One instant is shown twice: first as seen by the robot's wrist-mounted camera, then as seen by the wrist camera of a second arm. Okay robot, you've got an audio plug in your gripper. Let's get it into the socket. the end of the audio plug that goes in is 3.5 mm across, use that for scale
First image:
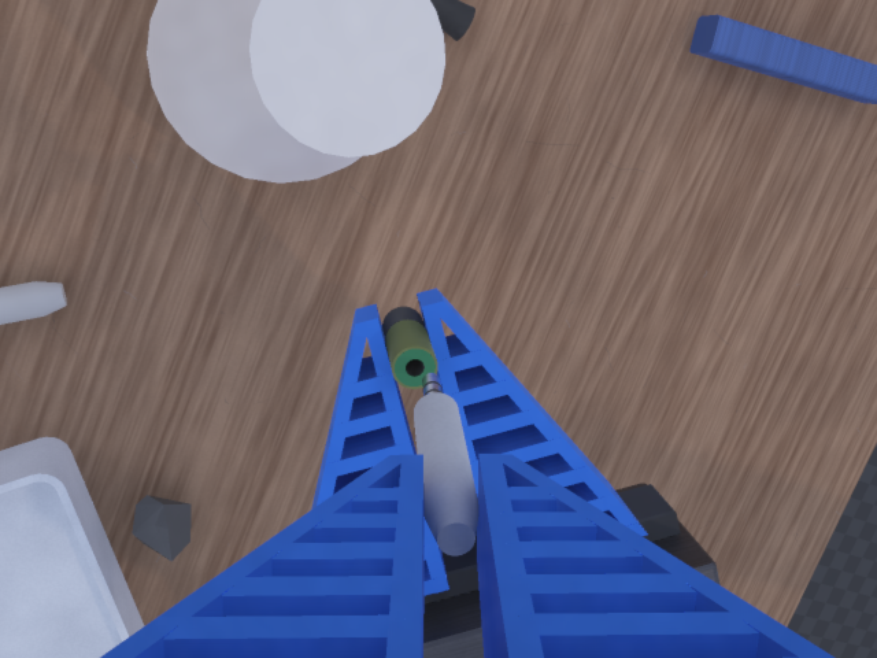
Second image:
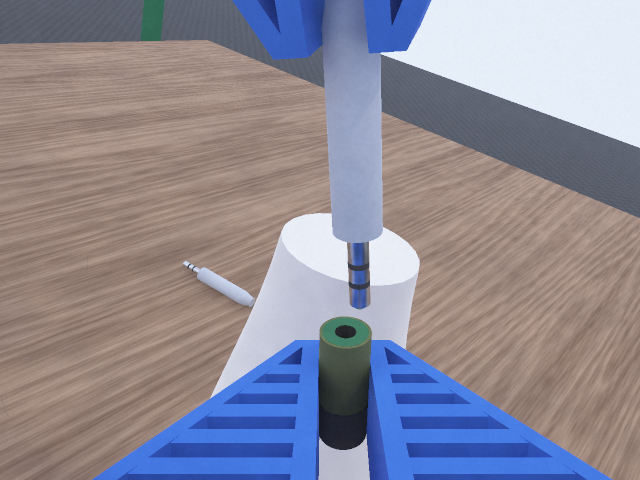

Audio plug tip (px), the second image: (360, 305)
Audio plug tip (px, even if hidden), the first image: (430, 380)
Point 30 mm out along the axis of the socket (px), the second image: (350, 170)
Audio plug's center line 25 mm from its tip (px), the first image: (440, 443)
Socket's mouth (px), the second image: (345, 331)
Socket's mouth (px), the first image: (415, 367)
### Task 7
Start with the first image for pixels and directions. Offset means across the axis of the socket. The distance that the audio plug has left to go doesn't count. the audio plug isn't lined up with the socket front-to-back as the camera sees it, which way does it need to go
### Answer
forward, toward the camera
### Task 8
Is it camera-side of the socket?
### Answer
No.
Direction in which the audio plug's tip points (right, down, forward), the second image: [0.05, 0.88, 0.47]
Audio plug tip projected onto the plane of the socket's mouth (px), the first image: (426, 367)
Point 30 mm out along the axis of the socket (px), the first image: (435, 439)
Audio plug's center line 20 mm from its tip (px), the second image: (356, 195)
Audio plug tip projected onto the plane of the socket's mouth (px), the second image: (358, 334)
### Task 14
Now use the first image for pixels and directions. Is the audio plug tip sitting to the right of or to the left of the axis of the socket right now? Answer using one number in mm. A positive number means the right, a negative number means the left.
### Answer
2.2
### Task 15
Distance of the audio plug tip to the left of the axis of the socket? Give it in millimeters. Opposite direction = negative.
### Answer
-2.2
